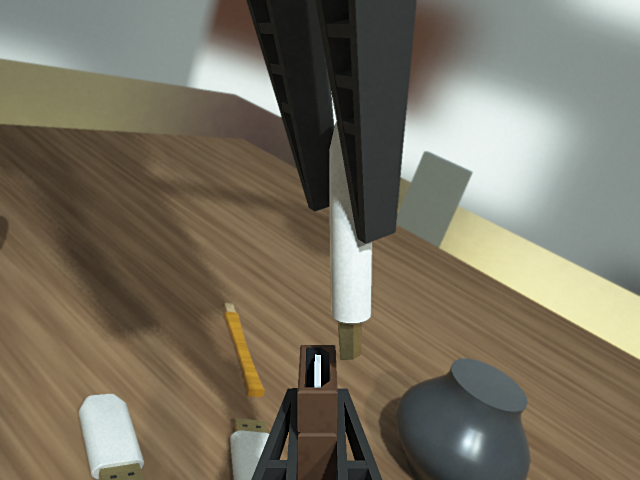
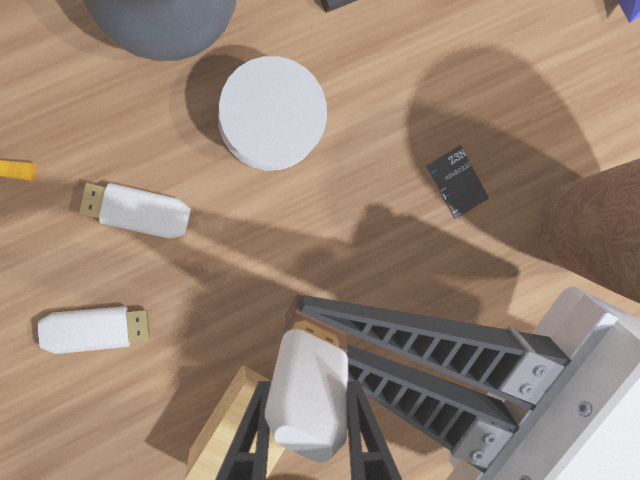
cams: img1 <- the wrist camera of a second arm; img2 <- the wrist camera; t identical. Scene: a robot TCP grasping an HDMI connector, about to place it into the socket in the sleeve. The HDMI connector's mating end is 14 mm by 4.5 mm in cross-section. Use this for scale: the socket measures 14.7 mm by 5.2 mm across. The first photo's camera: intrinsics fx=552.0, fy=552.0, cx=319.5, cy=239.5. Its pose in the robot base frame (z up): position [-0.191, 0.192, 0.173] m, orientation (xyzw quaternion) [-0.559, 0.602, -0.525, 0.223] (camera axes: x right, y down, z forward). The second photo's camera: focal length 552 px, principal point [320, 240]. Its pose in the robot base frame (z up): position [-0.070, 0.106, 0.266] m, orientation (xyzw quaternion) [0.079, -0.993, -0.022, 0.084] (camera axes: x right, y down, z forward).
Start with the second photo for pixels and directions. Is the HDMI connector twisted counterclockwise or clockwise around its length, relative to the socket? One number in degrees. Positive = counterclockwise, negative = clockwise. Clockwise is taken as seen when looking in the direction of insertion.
0.1

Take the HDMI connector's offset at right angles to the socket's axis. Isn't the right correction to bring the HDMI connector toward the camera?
No

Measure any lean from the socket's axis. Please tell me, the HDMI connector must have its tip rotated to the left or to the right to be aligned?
To the left.

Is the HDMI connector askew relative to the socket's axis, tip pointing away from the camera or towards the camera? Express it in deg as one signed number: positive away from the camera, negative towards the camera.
0.7
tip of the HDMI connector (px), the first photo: [349, 343]
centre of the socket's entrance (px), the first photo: [317, 366]
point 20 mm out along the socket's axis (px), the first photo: [318, 281]
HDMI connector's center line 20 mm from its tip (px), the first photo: [349, 256]
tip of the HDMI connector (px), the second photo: [316, 333]
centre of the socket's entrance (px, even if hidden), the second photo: [315, 350]
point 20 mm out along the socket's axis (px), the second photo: [315, 390]
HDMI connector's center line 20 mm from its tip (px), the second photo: [312, 372]
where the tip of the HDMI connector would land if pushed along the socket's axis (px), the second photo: [316, 327]
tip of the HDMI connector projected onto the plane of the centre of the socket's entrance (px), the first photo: [349, 358]

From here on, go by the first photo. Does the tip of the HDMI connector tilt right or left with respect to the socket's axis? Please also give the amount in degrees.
1.3° right

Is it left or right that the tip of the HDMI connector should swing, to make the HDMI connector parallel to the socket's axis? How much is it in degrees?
1.3° left

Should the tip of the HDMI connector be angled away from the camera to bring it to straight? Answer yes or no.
yes

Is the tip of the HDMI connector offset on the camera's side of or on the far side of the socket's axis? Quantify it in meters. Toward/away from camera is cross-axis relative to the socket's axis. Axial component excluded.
0.0034 m to the far side
